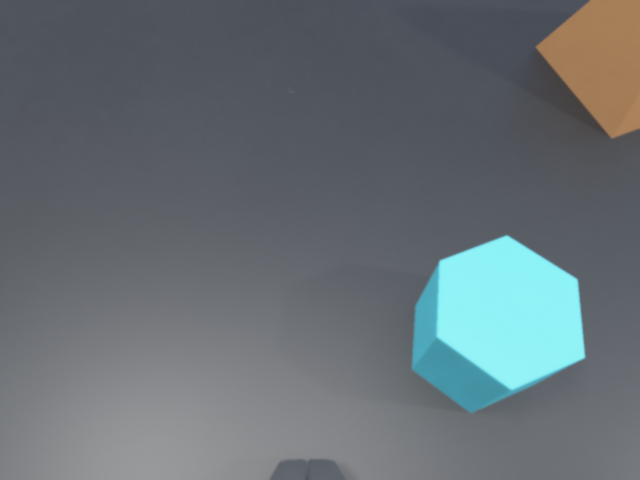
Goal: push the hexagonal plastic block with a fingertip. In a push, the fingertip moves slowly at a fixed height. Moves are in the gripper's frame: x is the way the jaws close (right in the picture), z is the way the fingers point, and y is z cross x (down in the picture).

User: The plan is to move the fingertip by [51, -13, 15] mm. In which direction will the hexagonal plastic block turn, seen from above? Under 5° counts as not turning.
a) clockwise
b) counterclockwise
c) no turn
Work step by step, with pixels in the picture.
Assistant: The push goes from [307, 465] to [494, 385].
In the picture, it goes mostly right.
The center of mass is at [488, 328]. Projected to the push's height, it's at [478, 337].
The push's line passes below the center of mass.
Pushing right, below the center of mass, turns it counterclockwise.
Answer: b

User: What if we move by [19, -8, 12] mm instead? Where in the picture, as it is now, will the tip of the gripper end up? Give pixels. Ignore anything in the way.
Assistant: [379, 406]

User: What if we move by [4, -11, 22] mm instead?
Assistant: [321, 377]
